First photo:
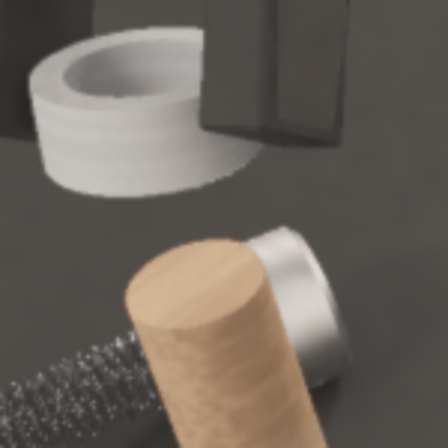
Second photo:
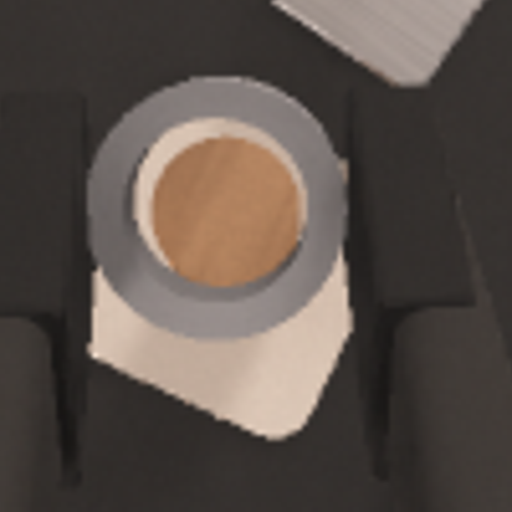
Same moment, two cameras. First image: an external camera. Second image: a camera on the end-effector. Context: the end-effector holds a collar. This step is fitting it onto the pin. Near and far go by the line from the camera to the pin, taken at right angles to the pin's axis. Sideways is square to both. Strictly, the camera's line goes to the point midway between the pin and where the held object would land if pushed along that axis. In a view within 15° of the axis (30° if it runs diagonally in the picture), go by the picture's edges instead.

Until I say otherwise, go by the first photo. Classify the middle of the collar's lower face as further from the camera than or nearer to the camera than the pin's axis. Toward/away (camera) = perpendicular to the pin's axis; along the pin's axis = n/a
further
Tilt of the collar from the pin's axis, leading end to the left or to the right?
left
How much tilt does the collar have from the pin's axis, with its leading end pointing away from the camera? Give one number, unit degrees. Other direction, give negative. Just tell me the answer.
-10.2
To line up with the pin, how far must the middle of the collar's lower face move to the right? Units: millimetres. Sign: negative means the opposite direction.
-0.7
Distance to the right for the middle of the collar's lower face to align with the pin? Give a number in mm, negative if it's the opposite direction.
-0.7
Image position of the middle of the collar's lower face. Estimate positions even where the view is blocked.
[155, 153]
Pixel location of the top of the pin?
[195, 283]
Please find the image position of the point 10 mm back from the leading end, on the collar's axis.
[142, 71]
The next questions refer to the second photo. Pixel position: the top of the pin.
[225, 210]
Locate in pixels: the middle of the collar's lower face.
[221, 200]
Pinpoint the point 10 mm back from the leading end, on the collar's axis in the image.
[215, 210]
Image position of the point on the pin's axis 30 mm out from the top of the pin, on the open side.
[216, 166]
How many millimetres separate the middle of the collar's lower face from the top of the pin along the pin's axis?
18.2 mm
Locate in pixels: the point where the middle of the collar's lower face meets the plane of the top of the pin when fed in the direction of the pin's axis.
[226, 223]
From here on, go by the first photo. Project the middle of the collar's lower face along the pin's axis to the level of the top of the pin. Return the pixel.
[199, 276]
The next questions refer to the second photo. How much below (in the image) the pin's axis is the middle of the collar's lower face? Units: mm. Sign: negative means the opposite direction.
+1.4
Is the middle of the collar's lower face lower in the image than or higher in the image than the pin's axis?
lower
